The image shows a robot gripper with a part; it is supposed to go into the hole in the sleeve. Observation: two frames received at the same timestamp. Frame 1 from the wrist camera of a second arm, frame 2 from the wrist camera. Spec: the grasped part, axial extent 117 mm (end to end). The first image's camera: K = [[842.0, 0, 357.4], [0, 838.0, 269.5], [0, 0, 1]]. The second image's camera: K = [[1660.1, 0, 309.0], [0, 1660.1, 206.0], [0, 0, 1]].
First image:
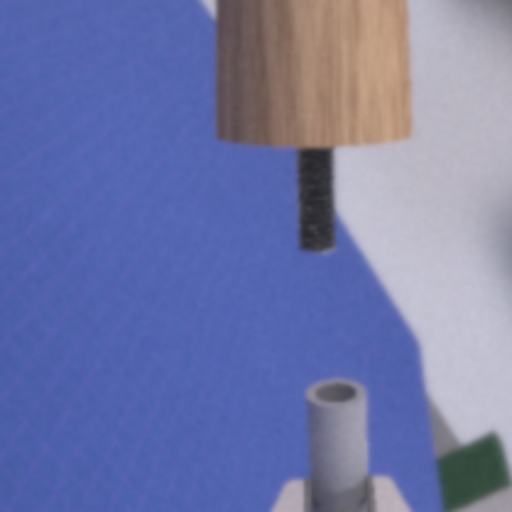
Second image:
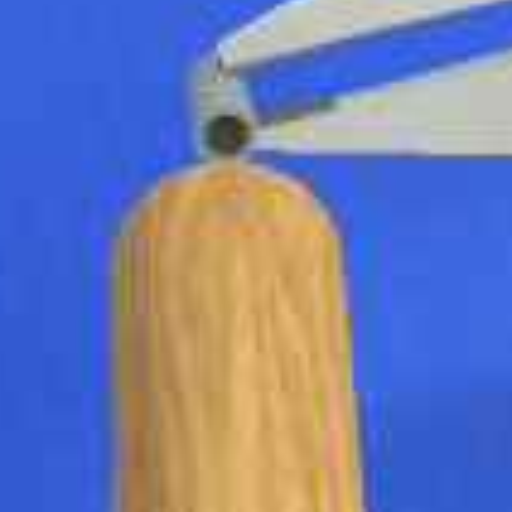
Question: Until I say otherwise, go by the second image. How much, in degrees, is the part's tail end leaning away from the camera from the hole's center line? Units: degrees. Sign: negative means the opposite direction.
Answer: -1
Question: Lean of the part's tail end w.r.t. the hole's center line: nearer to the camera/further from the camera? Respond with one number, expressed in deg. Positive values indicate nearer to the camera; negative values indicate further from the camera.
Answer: 1
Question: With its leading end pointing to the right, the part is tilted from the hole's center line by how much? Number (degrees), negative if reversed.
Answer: 3
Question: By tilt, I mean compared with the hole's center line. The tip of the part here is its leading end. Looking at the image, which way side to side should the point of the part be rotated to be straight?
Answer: Left
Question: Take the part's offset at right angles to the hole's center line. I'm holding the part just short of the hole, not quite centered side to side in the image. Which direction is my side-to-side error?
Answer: Leftward.
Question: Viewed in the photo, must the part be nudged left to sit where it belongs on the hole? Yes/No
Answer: No
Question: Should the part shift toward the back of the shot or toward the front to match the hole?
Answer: Toward the front
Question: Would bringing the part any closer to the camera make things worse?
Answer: No
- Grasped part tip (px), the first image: (317, 248)
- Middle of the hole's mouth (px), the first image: (336, 392)
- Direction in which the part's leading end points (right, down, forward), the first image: [0.00, 0.96, 0.27]
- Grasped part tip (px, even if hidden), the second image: (225, 215)
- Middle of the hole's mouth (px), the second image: (226, 136)
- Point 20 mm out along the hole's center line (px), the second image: (238, 189)
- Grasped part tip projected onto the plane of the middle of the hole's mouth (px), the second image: (213, 153)
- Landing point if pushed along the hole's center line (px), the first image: (322, 386)
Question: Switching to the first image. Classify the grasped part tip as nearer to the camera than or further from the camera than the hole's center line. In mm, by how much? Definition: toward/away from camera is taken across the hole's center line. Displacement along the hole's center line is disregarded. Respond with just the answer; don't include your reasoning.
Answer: Further, 2 mm
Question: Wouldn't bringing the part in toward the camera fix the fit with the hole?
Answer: Yes
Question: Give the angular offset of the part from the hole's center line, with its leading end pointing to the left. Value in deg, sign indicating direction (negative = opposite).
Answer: 1
